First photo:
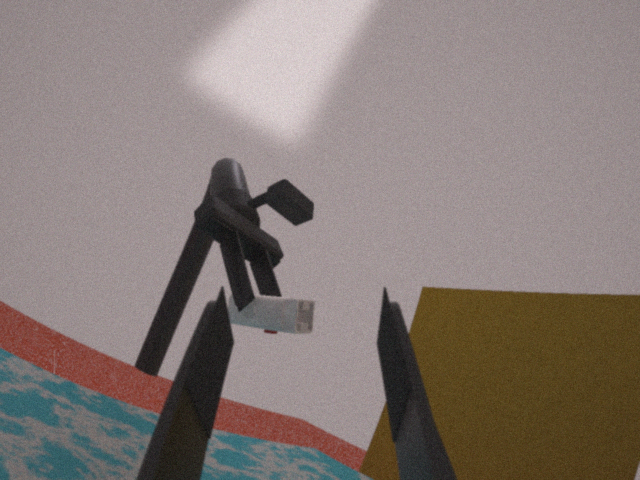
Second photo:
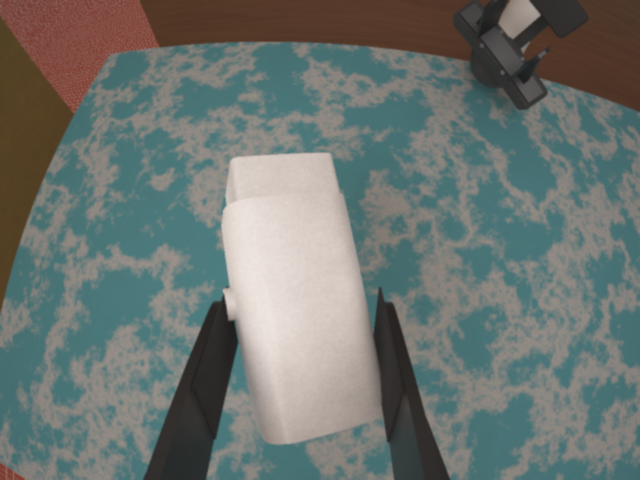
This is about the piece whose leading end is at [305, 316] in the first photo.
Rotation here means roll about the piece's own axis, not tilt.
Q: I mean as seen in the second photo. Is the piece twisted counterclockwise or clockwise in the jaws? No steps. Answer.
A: clockwise
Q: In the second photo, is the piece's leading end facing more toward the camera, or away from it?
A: away
